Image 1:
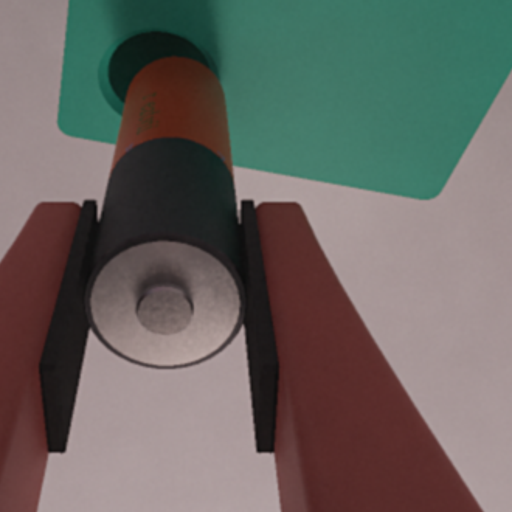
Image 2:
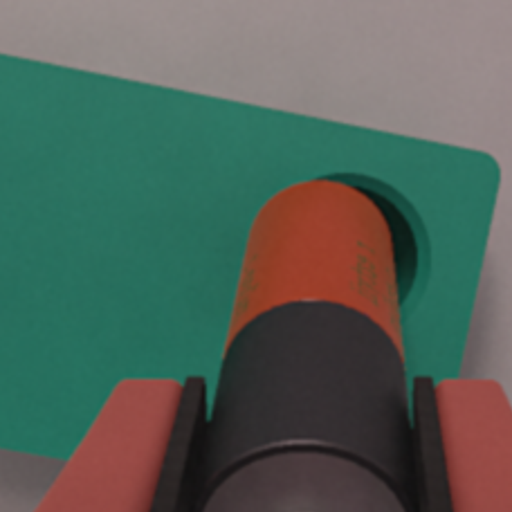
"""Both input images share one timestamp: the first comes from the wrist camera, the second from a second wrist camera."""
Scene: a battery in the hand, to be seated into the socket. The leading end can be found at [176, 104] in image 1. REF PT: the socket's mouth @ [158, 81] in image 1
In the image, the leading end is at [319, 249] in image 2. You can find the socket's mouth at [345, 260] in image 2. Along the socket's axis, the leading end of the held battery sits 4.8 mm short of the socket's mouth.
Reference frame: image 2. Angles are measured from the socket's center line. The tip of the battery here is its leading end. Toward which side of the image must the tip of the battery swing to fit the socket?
Left
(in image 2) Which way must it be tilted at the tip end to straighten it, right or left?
left
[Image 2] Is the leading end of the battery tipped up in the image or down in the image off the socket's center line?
Up
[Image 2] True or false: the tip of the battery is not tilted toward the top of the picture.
False
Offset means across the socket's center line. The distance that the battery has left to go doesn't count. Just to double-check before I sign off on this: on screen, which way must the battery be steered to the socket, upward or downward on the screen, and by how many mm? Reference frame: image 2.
Downward, 1.7 mm
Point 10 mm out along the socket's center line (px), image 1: [154, 114]
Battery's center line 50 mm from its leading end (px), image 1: [168, 239]
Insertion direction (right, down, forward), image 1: [0.05, -0.69, 0.72]
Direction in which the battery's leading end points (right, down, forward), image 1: [0.00, -0.45, 0.89]
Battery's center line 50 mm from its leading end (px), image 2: [309, 447]
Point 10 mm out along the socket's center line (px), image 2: [349, 265]
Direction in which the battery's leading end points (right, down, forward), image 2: [0.00, -0.45, 0.89]
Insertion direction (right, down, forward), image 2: [-0.05, -0.17, 0.98]
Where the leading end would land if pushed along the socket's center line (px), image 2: [318, 247]
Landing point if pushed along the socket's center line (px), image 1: [177, 89]
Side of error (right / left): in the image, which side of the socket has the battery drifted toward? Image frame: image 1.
Right
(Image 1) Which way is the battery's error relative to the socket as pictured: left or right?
Right
